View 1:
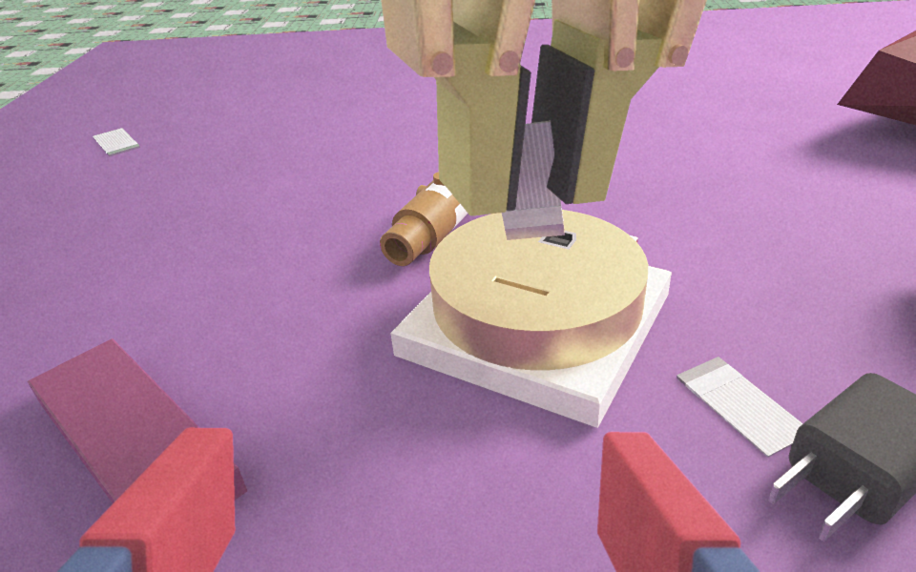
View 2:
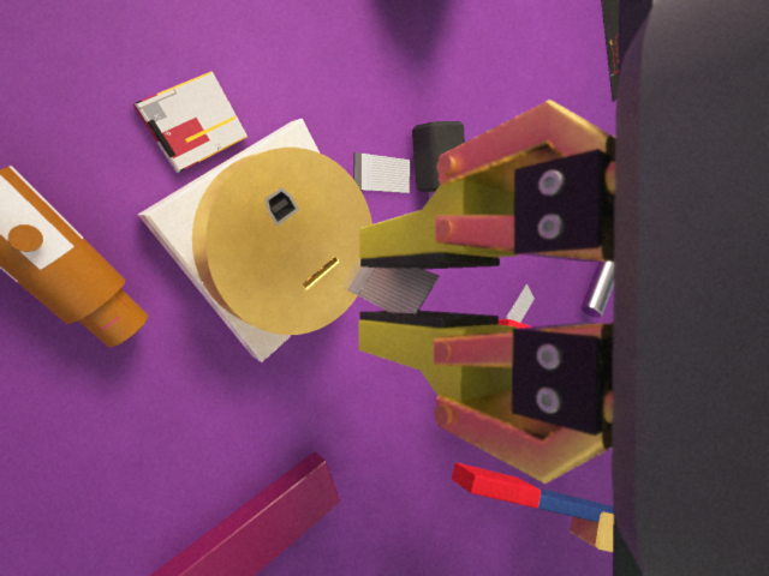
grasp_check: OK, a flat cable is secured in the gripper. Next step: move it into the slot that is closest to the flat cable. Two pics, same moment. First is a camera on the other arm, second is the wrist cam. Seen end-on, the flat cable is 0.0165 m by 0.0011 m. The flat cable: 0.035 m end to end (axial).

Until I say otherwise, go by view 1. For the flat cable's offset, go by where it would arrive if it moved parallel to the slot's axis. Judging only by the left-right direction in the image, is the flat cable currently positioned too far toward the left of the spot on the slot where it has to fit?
No

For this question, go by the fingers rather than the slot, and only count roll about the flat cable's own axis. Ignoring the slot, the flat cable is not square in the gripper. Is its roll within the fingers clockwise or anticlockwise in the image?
Clockwise

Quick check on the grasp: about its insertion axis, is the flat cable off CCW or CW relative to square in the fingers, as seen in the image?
CW

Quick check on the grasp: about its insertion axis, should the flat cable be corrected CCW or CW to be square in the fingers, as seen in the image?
CCW

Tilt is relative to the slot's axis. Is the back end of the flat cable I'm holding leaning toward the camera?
Yes.

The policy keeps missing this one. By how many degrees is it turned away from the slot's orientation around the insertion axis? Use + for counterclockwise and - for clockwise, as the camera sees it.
23°

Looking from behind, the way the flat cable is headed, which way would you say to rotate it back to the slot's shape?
Clockwise.

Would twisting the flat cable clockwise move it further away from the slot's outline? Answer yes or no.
No

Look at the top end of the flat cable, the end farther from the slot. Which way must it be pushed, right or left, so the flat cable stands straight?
Right

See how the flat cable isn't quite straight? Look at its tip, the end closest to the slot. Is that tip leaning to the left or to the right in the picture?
Right

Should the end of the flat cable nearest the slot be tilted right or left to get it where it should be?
left
